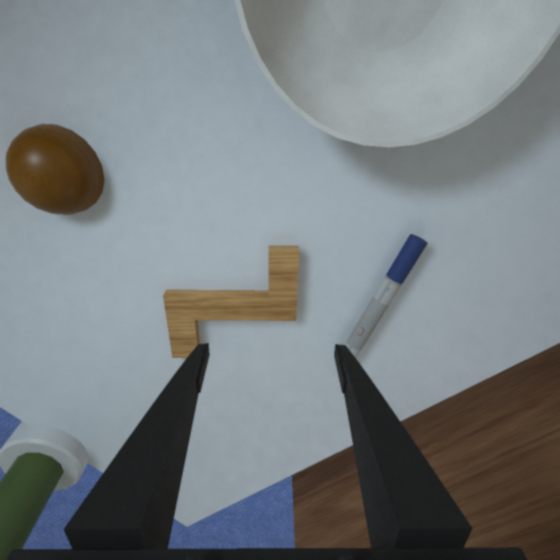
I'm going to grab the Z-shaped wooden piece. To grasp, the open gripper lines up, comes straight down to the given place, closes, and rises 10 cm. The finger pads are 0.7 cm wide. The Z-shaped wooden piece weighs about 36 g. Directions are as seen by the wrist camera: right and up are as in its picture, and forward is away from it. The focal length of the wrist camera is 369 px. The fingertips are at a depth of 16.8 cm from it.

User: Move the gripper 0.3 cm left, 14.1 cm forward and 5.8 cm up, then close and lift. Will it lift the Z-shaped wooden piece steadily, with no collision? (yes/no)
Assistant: yes

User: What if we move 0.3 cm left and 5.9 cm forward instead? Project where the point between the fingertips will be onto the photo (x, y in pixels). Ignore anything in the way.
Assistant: (270, 331)

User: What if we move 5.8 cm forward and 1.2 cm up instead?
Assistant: (274, 311)

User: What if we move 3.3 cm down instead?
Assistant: (272, 421)

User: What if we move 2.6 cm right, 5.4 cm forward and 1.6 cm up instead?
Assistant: (317, 306)
